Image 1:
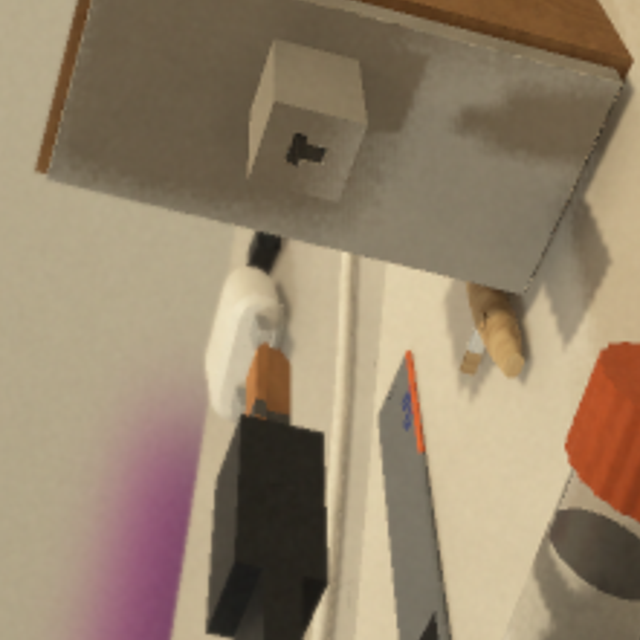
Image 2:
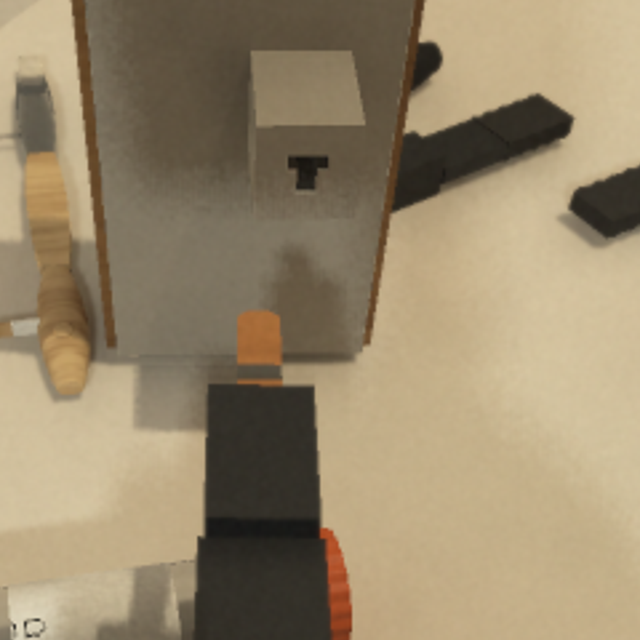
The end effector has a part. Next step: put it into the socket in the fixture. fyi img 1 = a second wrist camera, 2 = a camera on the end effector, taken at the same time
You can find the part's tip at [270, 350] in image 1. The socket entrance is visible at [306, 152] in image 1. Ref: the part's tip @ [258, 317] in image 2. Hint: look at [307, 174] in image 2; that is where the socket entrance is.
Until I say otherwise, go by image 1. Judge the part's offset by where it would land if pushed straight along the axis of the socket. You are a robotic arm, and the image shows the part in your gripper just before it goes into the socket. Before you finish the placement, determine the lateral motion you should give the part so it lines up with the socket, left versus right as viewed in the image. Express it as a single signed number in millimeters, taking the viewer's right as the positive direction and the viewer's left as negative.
+4.6 mm
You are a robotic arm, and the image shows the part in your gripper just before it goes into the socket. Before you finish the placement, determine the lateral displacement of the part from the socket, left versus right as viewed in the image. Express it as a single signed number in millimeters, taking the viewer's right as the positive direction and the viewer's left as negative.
-4.6 mm
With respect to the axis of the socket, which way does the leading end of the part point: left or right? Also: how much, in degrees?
Right, 1 degree
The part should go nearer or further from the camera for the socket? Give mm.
Nearer, 5.8 mm.
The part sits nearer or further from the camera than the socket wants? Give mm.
Further, 5.8 mm.
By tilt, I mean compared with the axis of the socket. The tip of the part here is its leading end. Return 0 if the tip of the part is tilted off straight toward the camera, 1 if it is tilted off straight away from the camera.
0
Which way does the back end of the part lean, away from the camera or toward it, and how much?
Away from the camera, 2 degrees.
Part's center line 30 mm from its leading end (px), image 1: [265, 625]
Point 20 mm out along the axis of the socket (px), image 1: [311, 255]
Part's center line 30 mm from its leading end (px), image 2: [261, 564]
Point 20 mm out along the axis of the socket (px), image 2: [320, 285]
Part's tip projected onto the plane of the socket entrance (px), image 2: [247, 154]
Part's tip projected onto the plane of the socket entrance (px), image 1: [271, 191]
